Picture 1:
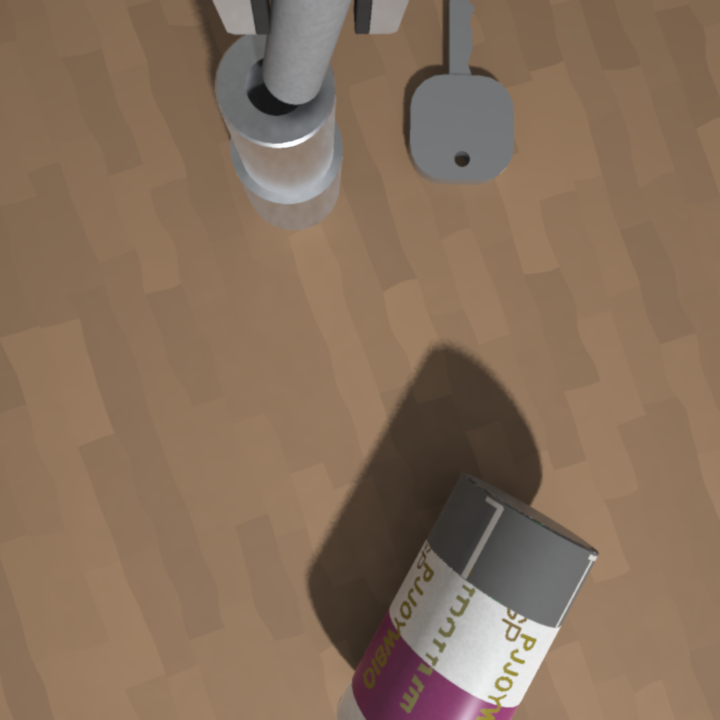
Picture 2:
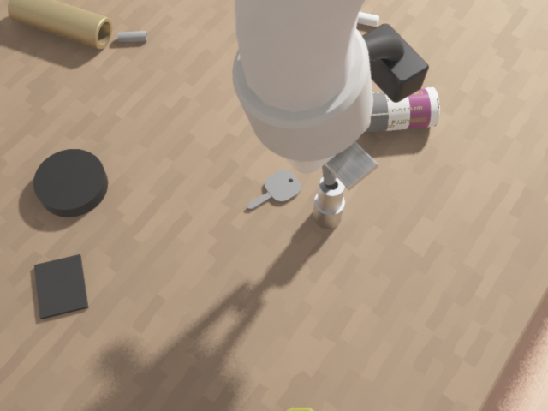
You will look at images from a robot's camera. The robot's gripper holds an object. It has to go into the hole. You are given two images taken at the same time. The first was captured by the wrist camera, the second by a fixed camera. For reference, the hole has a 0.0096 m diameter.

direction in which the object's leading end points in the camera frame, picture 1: [-0.24, 0.02, 0.97]
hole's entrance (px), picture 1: (275, 85)
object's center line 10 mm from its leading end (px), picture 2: (328, 171)
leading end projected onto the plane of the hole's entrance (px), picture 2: (329, 182)
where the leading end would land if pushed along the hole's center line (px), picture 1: (293, 84)
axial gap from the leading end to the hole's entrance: 3.0 mm
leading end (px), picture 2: (329, 180)
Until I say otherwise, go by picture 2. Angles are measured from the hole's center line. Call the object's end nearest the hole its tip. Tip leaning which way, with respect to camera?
Toward the camera.
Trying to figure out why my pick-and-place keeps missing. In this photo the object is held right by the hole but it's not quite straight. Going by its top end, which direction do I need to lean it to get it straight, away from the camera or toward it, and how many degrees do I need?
Toward the camera, 7°
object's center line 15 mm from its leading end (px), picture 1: (307, 12)
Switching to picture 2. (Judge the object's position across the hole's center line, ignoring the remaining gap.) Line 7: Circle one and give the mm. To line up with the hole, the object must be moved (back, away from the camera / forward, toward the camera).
Forward, toward the camera, 1.8 mm
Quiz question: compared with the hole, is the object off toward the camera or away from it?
Away from it
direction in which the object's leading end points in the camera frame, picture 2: [0.12, 0.59, 0.80]
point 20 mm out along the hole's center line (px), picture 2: (334, 170)
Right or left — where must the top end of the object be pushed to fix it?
It must be pushed to the right.
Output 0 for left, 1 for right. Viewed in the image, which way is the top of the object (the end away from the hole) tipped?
0
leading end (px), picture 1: (292, 74)
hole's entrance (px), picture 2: (332, 184)
